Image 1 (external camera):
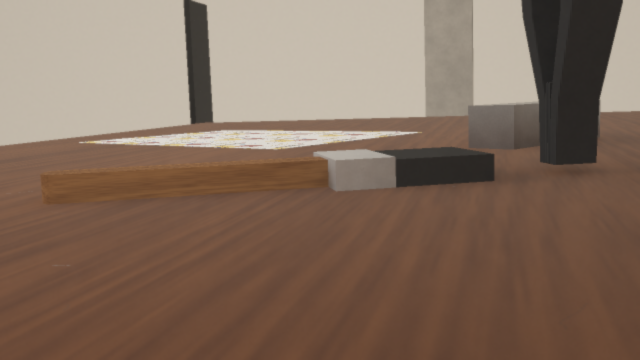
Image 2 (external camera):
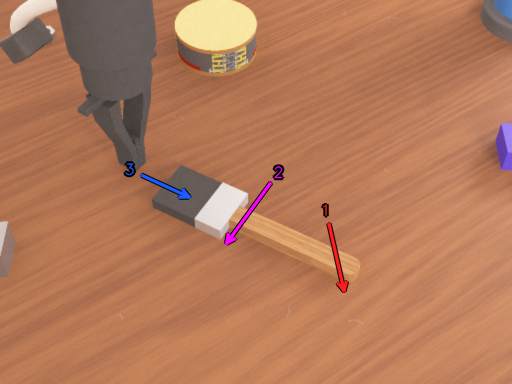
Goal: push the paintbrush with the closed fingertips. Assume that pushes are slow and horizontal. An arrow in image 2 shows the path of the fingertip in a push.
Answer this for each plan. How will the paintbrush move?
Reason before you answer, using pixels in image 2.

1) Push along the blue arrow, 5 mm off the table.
Center of mass: (237, 218)
Path: (142, 175) to (188, 196)
The line of the push goes through the center of mass.
That leaves almost no lever to turn it.
Answer: It slides along with almost no turn.
